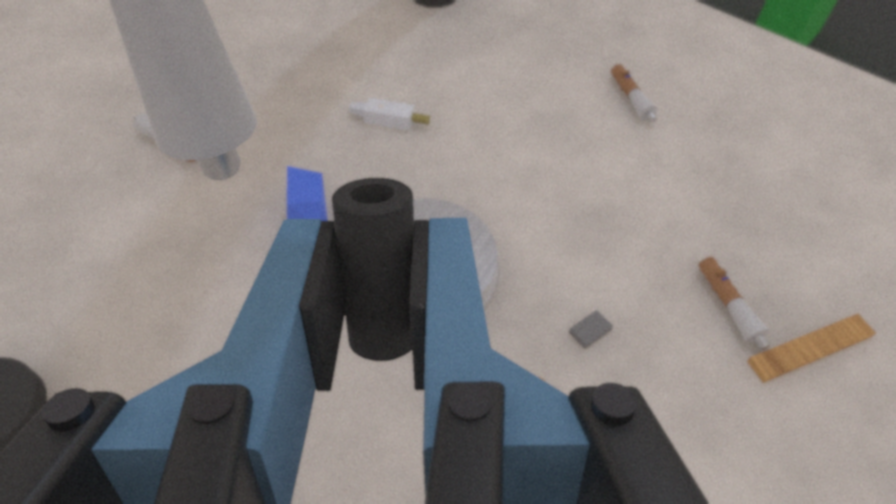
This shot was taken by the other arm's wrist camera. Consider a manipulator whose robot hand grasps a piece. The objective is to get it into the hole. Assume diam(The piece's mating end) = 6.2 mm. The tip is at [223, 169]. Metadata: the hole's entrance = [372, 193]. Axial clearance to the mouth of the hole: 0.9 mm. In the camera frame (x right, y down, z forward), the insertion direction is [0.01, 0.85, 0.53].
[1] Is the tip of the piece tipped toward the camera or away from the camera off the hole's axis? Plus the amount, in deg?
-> Away, 15°
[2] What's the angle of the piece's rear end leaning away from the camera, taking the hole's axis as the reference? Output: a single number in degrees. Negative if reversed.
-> -15
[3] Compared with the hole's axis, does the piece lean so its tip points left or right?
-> Right
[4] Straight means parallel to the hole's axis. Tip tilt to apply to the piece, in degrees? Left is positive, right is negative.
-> +6°
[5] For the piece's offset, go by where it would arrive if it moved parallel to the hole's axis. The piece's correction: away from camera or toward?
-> Toward the camera.
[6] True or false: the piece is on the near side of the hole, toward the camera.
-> False
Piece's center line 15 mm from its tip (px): [191, 88]
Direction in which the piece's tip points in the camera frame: [0.04, 0.68, 0.74]
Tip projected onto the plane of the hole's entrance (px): [224, 174]
